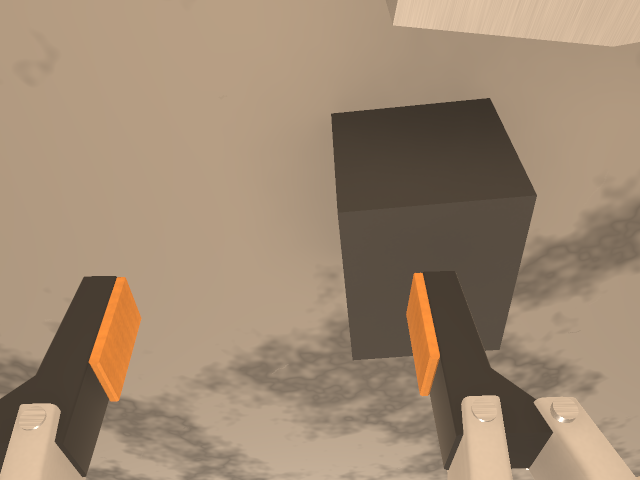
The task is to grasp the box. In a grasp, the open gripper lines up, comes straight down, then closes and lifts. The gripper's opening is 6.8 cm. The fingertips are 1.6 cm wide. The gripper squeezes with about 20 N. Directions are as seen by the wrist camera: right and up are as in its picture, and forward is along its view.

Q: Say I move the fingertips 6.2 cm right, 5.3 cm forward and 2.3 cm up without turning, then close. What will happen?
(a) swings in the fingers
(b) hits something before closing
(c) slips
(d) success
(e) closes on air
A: b

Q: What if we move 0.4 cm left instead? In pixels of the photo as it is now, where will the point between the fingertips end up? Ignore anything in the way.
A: (255, 295)

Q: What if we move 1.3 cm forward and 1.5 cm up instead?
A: (276, 234)
